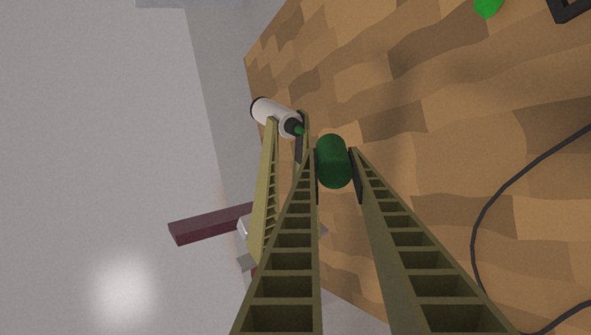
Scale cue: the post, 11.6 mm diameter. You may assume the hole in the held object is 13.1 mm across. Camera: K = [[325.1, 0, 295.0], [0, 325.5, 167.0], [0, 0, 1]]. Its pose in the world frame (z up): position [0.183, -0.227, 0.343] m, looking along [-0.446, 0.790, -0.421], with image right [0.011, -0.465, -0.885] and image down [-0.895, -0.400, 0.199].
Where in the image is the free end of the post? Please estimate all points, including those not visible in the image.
[303, 132]
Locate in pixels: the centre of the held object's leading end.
[330, 147]
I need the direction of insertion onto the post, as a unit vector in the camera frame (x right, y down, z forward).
[-0.53, -0.38, 0.76]
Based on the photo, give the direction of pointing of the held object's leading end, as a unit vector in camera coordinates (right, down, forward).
[0.03, -0.44, 0.90]
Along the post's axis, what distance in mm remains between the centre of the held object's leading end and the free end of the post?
33 mm
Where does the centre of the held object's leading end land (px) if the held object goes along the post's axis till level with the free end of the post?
[298, 129]
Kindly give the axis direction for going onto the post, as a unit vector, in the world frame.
[0.00, 1.00, 0.08]
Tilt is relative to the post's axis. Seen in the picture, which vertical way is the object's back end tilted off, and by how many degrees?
Down, 18°
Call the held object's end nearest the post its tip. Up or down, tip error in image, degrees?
Up 18°
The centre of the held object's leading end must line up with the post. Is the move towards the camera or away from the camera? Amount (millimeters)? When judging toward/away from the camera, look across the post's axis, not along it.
4 mm away
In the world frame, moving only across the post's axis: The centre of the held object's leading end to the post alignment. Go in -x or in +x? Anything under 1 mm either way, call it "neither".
-x
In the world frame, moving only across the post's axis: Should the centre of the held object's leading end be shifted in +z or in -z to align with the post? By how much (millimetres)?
4 mm -z
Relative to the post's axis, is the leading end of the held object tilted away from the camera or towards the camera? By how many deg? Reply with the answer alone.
29 degrees away
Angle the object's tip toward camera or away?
toward
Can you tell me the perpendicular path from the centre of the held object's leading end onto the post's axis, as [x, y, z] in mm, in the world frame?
[-2.2, 0.3, -3.6]
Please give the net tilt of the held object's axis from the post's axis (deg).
34
